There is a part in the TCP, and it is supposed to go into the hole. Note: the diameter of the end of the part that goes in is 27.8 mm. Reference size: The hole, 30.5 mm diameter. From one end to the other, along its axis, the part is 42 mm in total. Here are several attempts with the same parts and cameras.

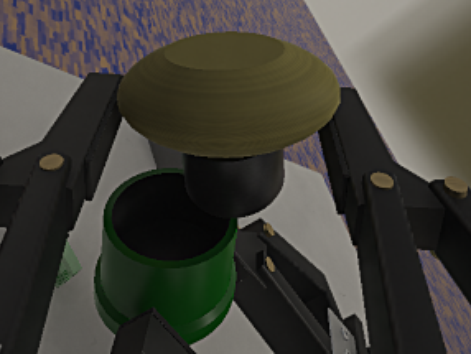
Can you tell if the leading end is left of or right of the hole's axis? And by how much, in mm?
15.9 mm right
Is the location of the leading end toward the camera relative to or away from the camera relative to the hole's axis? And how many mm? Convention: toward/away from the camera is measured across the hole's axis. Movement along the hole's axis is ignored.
11.7 mm away
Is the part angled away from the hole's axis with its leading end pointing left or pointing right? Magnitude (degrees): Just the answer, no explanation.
10° right
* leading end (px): (235, 178)
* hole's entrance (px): (171, 212)
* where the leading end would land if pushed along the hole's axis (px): (233, 187)

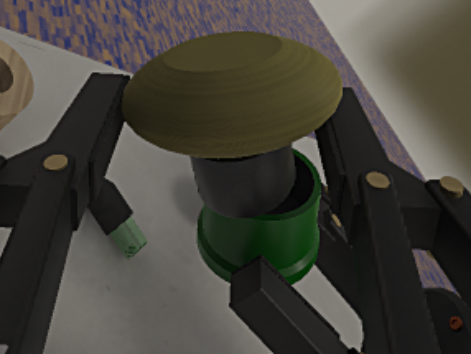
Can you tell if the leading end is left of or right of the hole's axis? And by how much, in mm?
4.6 mm left
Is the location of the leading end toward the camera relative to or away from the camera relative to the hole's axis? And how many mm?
8.7 mm toward
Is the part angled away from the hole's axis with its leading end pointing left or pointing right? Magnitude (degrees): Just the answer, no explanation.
12° right
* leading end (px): (246, 178)
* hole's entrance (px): (263, 175)
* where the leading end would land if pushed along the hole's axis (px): (245, 194)

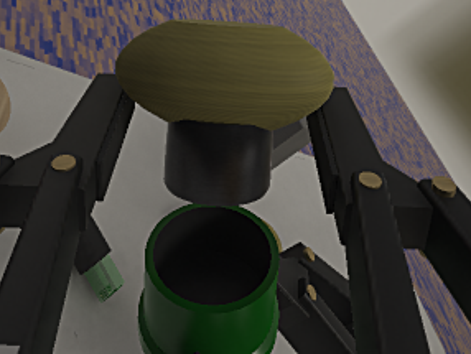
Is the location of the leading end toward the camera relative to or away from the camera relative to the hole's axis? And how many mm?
6.1 mm away
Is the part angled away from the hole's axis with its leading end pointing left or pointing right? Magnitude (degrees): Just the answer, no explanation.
0°
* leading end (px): (216, 184)
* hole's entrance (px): (212, 250)
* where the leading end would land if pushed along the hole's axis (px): (213, 231)

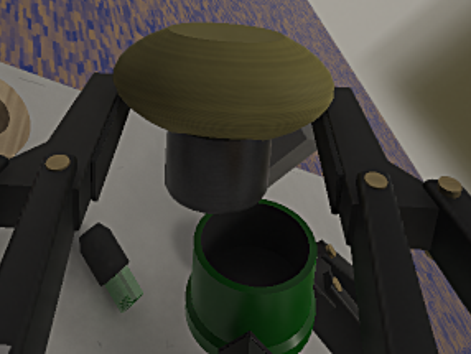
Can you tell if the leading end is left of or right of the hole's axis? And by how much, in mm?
11.9 mm left
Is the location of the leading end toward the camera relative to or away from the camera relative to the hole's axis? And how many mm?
2.3 mm toward
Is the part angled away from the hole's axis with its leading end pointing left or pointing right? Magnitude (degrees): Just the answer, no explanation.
0°
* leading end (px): (216, 184)
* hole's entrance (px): (255, 240)
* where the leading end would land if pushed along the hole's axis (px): (212, 242)

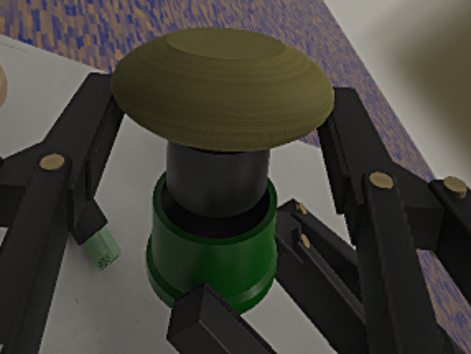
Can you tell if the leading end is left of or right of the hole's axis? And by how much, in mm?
0.0 mm
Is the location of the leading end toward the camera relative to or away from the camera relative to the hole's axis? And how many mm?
0.0 mm
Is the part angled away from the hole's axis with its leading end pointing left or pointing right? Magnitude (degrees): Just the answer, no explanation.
0°
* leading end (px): (216, 180)
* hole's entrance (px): (215, 194)
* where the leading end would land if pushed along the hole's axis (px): (215, 194)
